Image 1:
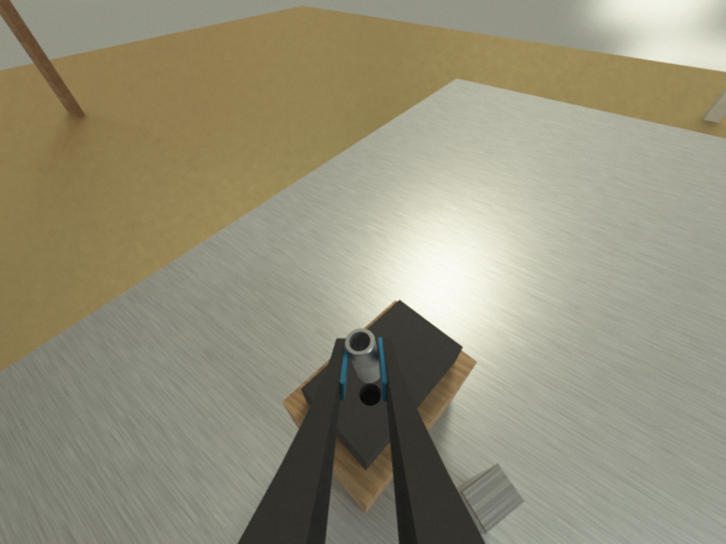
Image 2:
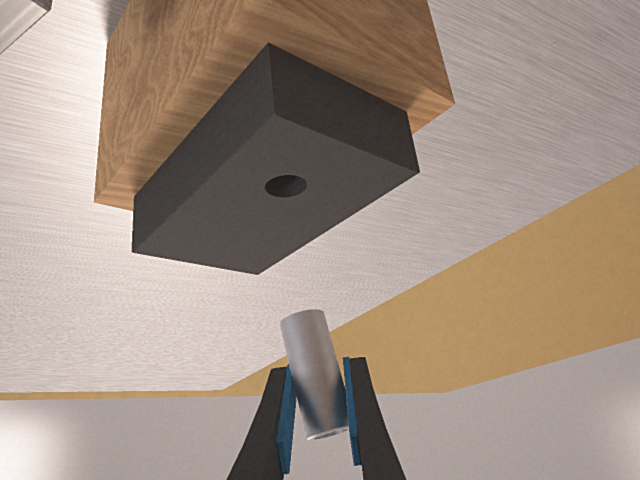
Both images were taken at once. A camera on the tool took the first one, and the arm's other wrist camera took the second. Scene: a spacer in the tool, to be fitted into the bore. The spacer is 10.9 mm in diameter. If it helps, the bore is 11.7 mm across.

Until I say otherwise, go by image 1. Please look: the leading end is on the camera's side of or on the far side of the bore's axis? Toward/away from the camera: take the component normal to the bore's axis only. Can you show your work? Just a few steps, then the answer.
Image 1: leading end at (369, 370), bore at (370, 394)
Image 2: leading end at (301, 318), bore at (286, 186)
Let g be the gap along the axis, d the offset away from image 1's camera, and s the offset to the right in image 1
s ≈ -0.9 mm
In image 1 it looks 9.4 mm out along the axis: 0.32 g + 0.95 d + 0.01 s = 9.4
In image 2 it looks 31.2 mm out along the axis: 0.86 g + 0.51 d + 0.02 s = 31.2
Solving: g = 38.0 mm, d = -2.9 mm
So: camera's side

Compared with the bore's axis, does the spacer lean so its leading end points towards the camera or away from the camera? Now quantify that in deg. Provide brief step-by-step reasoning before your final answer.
If it were straight, the spacer would be seen about 23° from end-on
It's seen about 23° from end-on
Its back end leans 23 - 23 = 0°
So: 0 degrees

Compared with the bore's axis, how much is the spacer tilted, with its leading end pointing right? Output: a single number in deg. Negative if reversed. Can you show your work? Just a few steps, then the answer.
Leading end at (369, 370)
20 mm back along its center line: (362, 349)
If it were straight, that would be at (370, 348)
The difference has a component of 7.9 px left
At about 2.66 px/mm, that's 7.9 / 2.66 = 3.0 mm
Its back end leans asin(3.0 / 20) = 9° that way, so its leading end points right
So: 9
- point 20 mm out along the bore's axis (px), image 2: (292, 253)
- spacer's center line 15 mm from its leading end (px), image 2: (317, 380)
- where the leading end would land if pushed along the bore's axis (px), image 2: (288, 180)
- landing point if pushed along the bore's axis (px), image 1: (368, 400)
